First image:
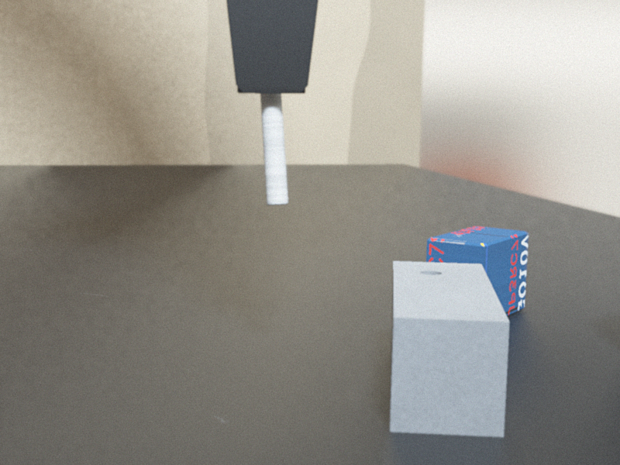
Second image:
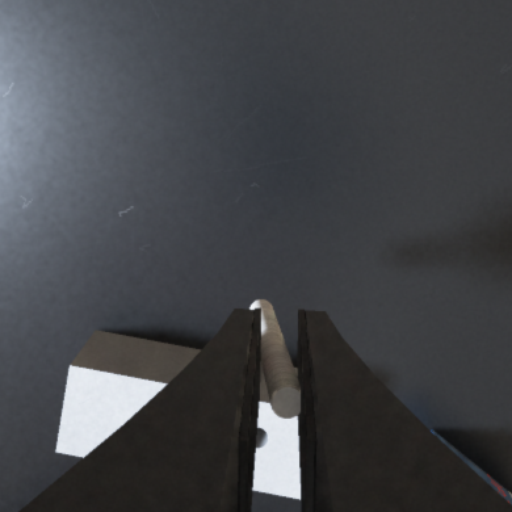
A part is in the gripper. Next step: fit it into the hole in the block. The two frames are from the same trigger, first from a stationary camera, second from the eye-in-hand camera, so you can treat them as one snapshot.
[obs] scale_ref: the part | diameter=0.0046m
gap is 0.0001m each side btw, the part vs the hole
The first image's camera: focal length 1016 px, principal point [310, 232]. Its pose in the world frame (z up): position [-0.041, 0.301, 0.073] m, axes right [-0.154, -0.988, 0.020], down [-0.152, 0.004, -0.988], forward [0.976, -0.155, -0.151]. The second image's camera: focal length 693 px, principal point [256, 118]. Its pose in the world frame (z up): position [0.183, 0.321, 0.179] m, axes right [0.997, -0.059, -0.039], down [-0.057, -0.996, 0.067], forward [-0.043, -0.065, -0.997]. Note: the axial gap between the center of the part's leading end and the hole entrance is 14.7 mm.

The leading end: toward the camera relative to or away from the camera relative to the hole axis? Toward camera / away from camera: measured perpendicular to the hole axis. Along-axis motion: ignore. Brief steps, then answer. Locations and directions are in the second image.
The second image: leading end at [261, 310], hole at [257, 437]
The first image: leading end at [277, 204], hole at [431, 272]
Let g be the gap along the axis, d the offset away from the second image's camera, and s the offset to the right in the second image
s ≈ -1.3 mm
In the second image it looks -22.9 mm out along the axis: 0.48 g + 0.88 d + 0.01 s = -22.9
In the first image it looks 13.3 mm out along the axis: 0.98 g + 0.03 d + 0.18 s = 13.3
Solving: g = 14.9 mm, d = -34.1 mm
Answer: Toward

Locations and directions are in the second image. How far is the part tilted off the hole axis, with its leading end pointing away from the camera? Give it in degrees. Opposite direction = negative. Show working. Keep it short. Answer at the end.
Leading end at [261, 310]
30 mm back along its center line: [276, 363]
If it were straight, that would be at [255, 377]
The difference has a component of 14.6 px toward the camera
At about 6.27 px/mm, that's 14.6 / 6.27 = 2.3 mm
Its back end leans asin(2.3 / 30) = 4° that way, so its leading end points away from the camera
Answer: 4

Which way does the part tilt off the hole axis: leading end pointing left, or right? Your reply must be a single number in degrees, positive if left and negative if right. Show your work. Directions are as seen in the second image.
Leading end at [261, 310]
30 mm back along its center line: [276, 363]
If it were straight, that would be at [255, 377]
The difference has a component of 20.5 px right
At about 6.46 px/mm, that's 20.5 / 6.46 = 3.2 mm
Its back end leans asin(3.2 / 30) = 6° that way, so its leading end points left
Answer: 6
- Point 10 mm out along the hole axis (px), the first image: [432, 228]
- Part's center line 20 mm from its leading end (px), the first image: [271, 112]
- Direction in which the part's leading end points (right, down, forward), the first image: [0.06, 1.00, 0.05]
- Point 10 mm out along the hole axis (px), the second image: [255, 463]
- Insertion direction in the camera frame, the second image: [0.04, -0.07, 1.00]
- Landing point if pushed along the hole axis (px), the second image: [263, 287]
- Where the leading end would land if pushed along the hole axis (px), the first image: [276, 271]

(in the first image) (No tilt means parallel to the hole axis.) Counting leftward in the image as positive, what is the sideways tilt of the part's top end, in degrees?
5°

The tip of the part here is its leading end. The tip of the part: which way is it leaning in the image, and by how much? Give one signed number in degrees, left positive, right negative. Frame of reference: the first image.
-5°

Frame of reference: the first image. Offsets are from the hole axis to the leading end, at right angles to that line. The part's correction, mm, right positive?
34.0 mm

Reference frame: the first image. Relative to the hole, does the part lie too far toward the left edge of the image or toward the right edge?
It lies too far toward the left edge.
